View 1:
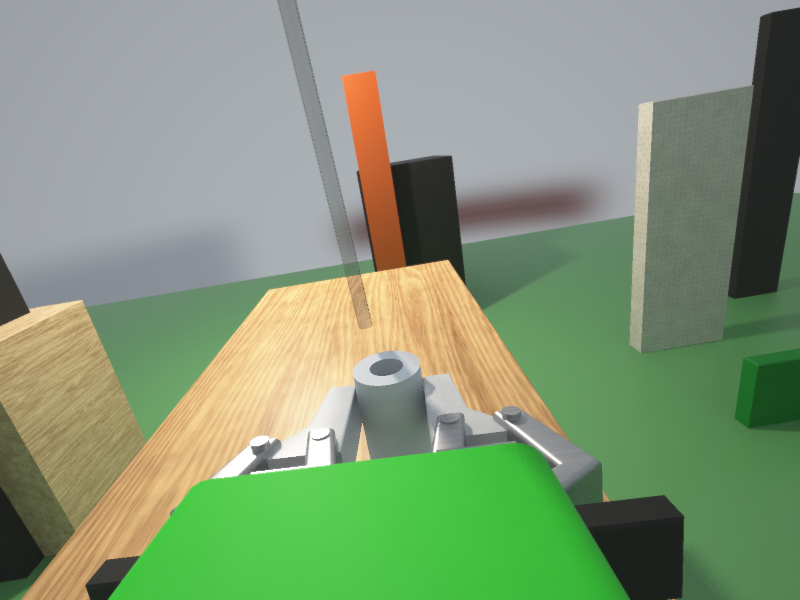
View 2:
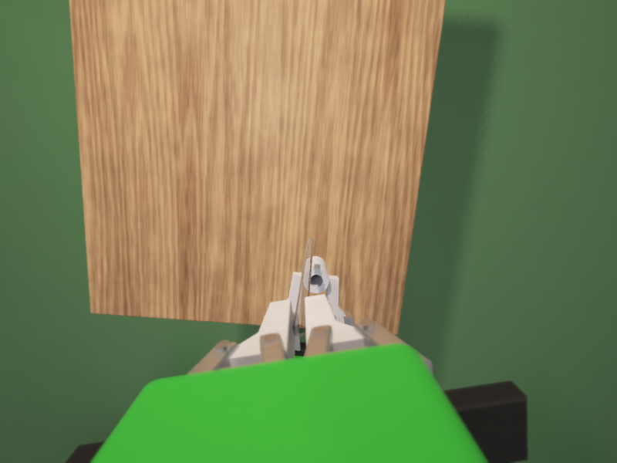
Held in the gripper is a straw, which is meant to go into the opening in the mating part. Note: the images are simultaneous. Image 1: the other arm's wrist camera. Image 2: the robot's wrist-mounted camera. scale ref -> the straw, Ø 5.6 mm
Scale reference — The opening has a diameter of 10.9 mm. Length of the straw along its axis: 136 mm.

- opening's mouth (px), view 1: [386, 366]
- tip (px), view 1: [365, 326]
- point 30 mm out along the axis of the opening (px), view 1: [371, 278]
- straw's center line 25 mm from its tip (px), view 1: [351, 267]
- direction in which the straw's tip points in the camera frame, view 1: [0.19, 0.91, 0.37]
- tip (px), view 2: [310, 241]
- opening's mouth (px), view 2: [316, 280]
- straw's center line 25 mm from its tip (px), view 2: [309, 250]
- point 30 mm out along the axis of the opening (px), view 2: [317, 295]
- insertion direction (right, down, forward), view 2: [-0.01, -0.21, 0.98]
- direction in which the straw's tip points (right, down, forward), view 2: [0.04, -0.23, 0.97]
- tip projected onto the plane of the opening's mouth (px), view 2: [310, 241]
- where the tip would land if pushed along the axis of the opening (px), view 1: [366, 328]

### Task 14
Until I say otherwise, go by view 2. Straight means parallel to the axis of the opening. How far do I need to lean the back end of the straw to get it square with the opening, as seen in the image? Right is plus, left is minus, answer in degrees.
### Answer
3°

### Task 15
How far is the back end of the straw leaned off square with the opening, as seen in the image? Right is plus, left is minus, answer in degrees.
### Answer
-3°

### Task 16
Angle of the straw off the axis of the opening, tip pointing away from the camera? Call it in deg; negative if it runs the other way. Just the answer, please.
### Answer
-1

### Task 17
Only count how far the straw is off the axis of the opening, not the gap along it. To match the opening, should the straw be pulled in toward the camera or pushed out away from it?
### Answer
Pushed out

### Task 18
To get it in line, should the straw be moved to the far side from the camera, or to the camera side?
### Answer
To the far side from the camera, 34 mm.
